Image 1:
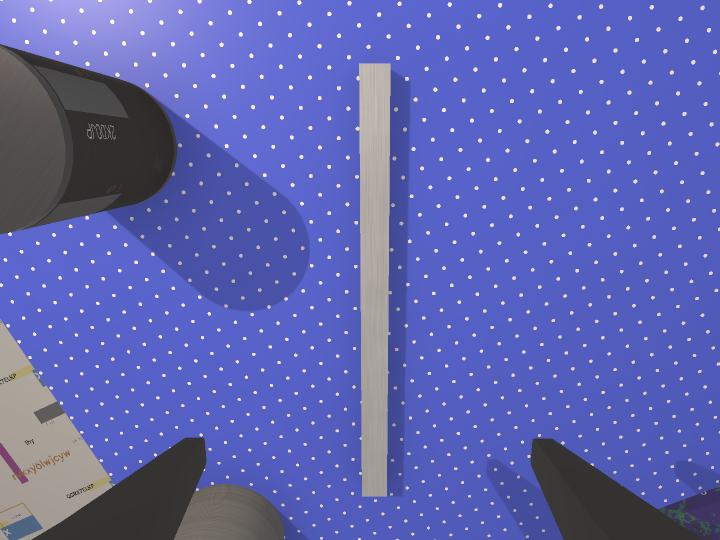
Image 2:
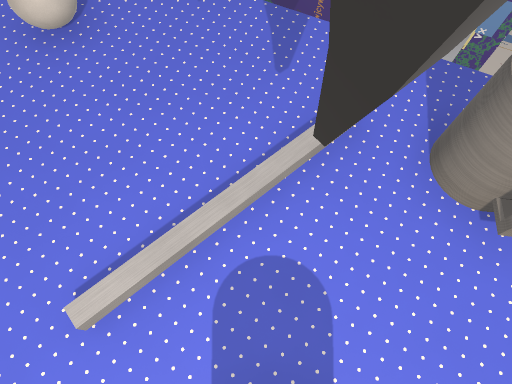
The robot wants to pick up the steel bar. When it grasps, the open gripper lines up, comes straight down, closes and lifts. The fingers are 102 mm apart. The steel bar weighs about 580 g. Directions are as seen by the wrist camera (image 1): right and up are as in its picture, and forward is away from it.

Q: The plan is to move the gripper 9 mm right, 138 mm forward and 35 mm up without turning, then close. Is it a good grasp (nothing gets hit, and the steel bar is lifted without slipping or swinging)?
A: No
